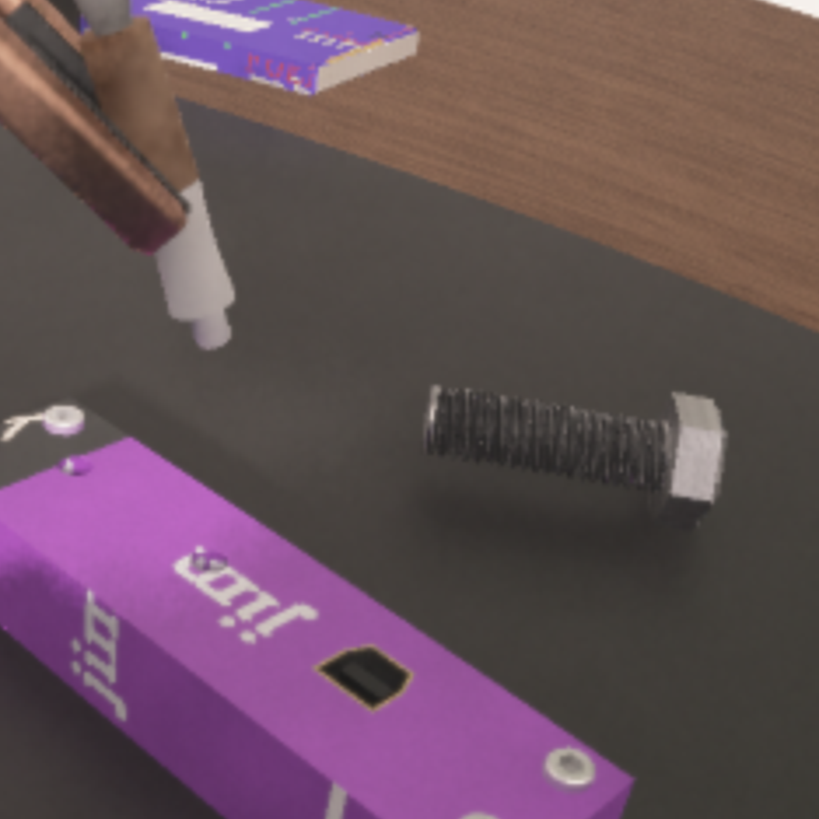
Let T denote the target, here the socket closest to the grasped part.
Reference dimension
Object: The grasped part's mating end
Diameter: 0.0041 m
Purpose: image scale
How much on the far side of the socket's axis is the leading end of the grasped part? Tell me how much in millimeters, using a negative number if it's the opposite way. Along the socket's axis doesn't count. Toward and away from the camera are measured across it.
3.0

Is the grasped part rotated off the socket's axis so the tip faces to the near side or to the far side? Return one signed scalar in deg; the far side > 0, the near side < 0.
-0.1

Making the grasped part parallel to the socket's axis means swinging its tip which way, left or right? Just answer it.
left

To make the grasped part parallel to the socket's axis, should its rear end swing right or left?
right

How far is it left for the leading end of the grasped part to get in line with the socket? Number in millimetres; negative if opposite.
-1.7

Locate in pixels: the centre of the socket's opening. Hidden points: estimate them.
(209, 561)

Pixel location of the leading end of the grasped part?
(214, 341)

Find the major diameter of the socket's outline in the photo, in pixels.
38 px

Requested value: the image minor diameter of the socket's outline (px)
22 px

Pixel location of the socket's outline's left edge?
(190, 559)

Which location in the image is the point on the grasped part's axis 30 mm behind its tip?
(136, 98)

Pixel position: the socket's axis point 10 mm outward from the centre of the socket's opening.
(215, 493)

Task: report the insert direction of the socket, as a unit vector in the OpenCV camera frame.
[-0.06, 0.78, 0.62]

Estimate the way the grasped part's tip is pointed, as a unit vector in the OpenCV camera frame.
[0.28, 0.77, 0.58]

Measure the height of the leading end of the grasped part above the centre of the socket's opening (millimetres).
28.8 mm

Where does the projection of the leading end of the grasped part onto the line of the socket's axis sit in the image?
(228, 354)

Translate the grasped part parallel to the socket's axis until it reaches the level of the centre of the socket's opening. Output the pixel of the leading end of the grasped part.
(196, 545)

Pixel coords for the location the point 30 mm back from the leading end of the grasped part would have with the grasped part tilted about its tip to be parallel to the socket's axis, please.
(236, 90)
